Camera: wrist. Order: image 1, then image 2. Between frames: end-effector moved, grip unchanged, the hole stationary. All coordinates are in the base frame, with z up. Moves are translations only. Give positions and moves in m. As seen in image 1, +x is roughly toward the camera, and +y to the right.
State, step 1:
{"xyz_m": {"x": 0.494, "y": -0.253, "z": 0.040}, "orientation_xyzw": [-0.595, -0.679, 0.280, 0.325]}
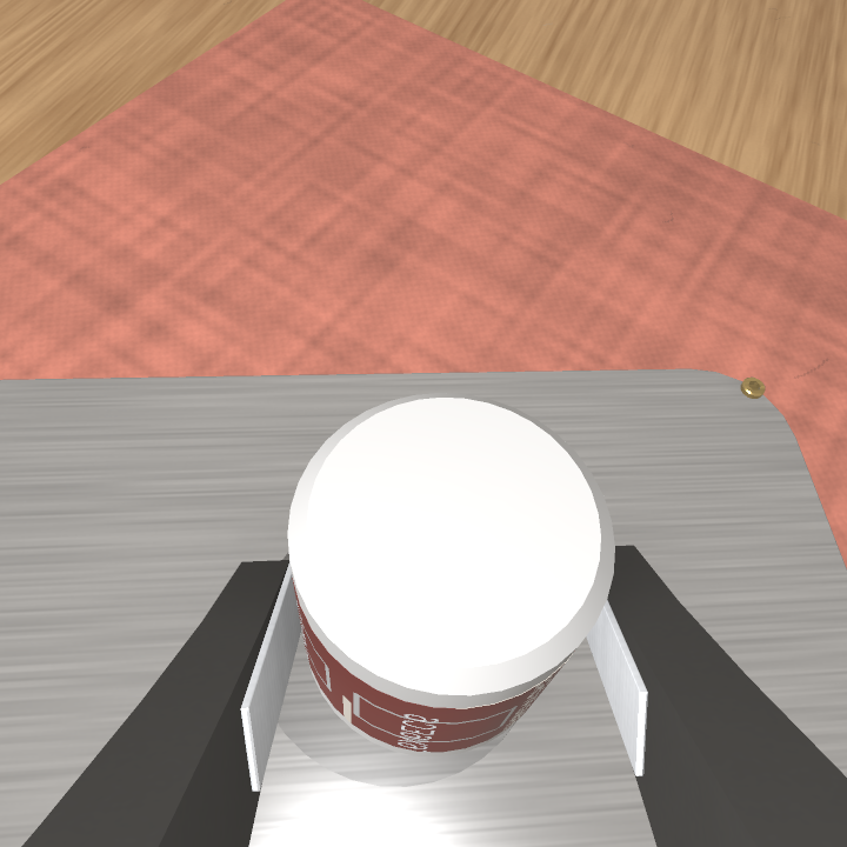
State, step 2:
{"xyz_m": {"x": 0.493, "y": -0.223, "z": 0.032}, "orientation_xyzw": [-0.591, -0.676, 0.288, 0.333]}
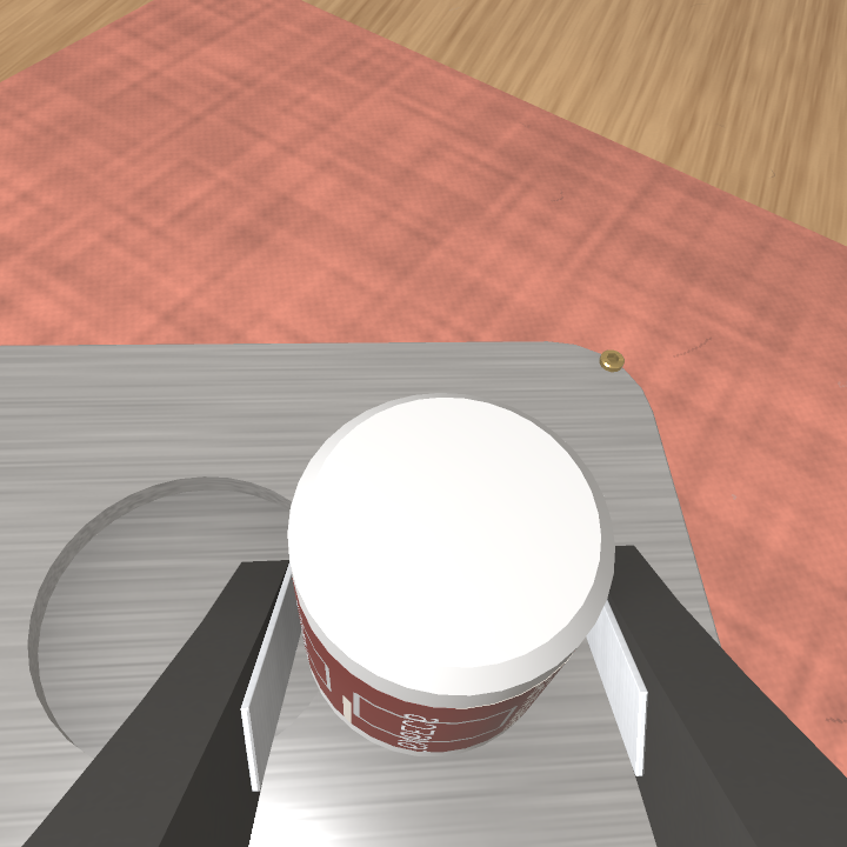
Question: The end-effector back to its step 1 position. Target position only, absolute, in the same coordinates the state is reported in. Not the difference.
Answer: {"x": 0.494, "y": -0.253, "z": 0.040}
